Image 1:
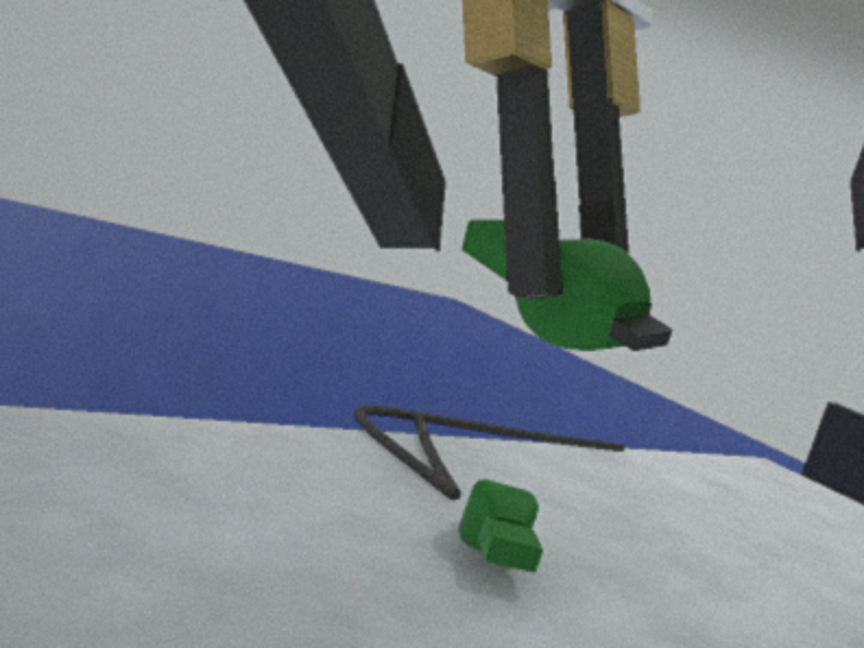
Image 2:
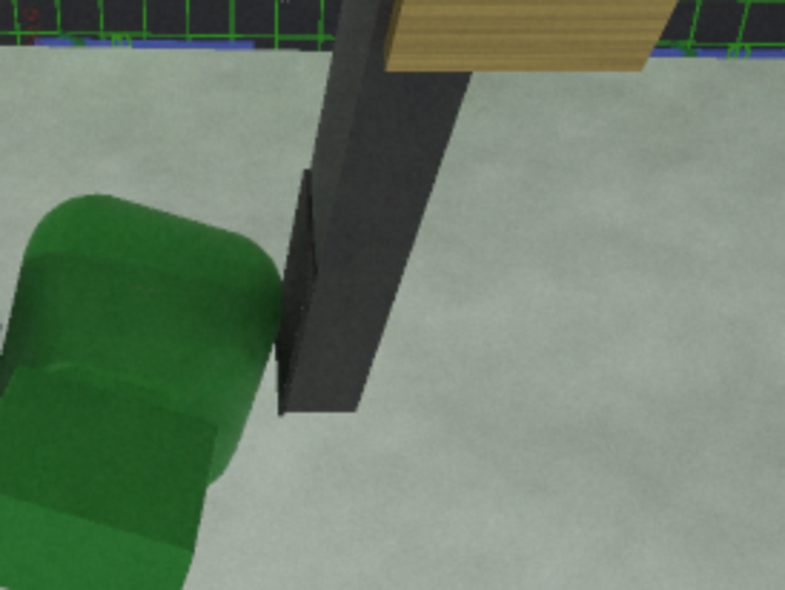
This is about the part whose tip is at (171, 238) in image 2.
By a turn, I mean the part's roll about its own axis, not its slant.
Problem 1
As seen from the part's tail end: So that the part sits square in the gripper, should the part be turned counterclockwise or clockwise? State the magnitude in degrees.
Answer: 14.1° counterclockwise

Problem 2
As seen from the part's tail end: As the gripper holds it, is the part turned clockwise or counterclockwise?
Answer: clockwise

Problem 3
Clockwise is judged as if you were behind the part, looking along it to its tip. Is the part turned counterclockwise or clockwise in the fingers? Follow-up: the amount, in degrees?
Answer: 14.1° clockwise
